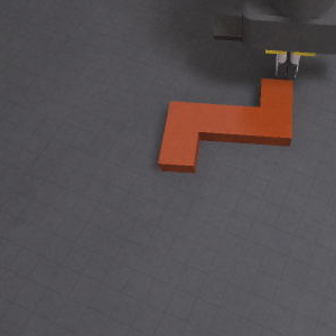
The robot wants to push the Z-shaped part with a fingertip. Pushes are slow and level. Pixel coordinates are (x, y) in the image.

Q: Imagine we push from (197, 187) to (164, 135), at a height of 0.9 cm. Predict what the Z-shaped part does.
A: It slides, and turns clockwise by about 35° (seen from above).

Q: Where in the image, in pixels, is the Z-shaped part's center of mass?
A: (230, 123)

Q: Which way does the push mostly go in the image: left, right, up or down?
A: up
